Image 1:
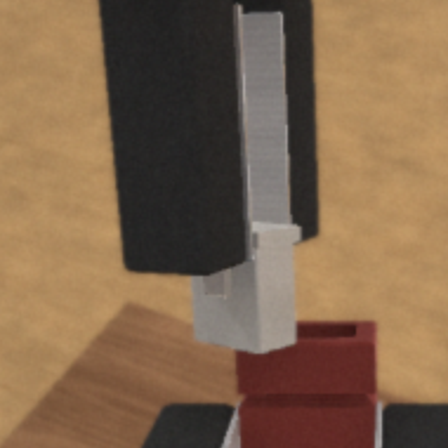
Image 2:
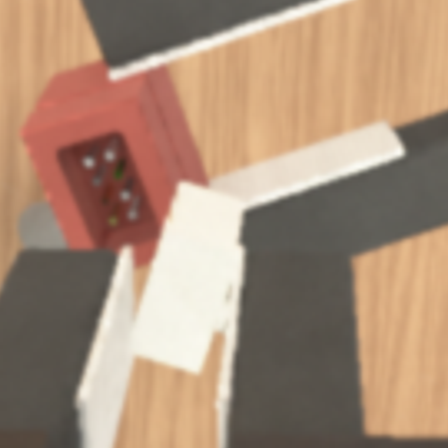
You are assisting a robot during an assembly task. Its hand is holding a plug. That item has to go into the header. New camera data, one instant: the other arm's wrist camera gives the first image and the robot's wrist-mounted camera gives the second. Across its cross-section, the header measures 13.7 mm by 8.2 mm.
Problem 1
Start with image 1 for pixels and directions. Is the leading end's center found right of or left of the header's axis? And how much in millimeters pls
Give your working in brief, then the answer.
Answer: Leading end at [245, 342], header at [309, 331]
Gap along the axis ≈ 0.2 mm
Pushed straight in, it lands at [245, 344]
Its miss has a component of 64.3 px left
Scale that way ≈ 7.11 px/mm
Offset = 64.3 / 7.11 = 9.0 mm
Answer: 9.0 mm left

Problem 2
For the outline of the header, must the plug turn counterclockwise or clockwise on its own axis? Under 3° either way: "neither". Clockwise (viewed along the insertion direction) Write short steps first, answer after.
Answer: Across its leading end, its midline runs from [225, 348] to [264, 337]
Matched to the header, that would run from [240, 349] to [249, 336]
So it's rolled about 36° clockwise
Answer: counterclockwise

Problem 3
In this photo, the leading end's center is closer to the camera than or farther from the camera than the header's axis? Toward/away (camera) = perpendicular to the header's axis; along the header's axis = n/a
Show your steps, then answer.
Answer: Image 1: leading end at [245, 342], header at [309, 331]
Image 2: leading end at [195, 240], header at [109, 194]
Let g be the gap along the axis, d the offset away from image 1's camera, and s the offset to the right in image 1
s ≈ -9.1 mm
In image 1 it looks -1.4 mm out along the axis: 0.97 g + 0.24 d + 0.01 s = -1.4
In image 2 it looks 10.9 mm across the axis (right is positive): -0.69 d - 0.72 s = 10.9
Solving: g = 0.2 mm, d = -6.3 mm
Answer: closer

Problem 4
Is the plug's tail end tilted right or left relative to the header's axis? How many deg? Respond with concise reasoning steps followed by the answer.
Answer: Leading end at [245, 342]
10 mm back along its center line: [241, 270]
If it were straight, that would be at [241, 270]
The difference has a component of 0.6 px right
At about 7.51 px/mm, that's 0.6 / 7.51 = 0.1 mm
Its tail end leans asin(0.1 / 10) = 1° that way, so its leading end points left
Answer: 1° right

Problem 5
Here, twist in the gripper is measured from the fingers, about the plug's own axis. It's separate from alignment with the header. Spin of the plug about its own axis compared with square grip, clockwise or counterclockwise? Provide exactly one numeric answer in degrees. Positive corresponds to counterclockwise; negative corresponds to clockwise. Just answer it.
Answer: -18
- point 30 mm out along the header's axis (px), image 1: [302, 114]
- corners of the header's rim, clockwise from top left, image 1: [265, 324], [357, 324], [355, 337], [258, 338]
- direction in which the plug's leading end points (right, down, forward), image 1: [0.00, 0.95, 0.30]
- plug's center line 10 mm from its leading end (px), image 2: [187, 278]
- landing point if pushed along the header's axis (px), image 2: [195, 239]

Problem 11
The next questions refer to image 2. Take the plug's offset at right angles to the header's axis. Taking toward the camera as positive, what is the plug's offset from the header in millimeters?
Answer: -2.7 mm

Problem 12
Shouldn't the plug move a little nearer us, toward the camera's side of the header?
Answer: Yes
